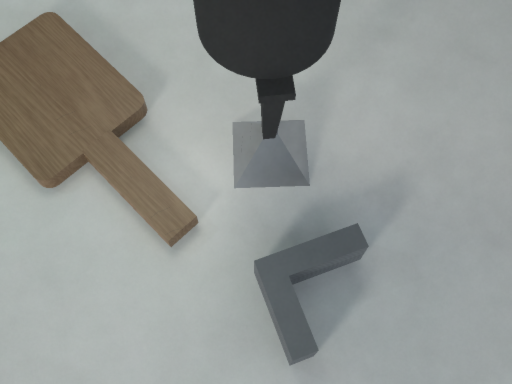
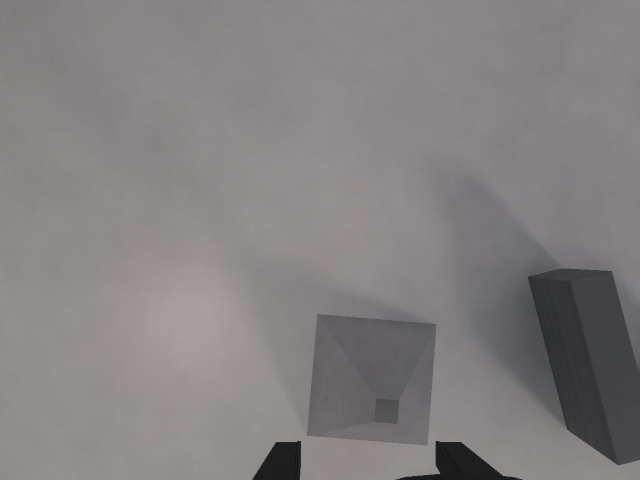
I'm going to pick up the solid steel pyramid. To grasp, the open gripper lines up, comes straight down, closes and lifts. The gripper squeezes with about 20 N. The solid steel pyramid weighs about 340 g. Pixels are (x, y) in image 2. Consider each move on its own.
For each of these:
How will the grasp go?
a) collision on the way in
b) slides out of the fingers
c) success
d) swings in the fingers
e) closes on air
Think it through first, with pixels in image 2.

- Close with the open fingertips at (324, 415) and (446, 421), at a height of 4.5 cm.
Way in: clear.
Between the pads: nothing. They close 0.8 cm short of it.
Answer: e

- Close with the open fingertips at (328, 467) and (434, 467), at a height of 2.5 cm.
Way in: clear.
Between the pads: nothing. They close 1.0 cm to the side of it.
Answer: e
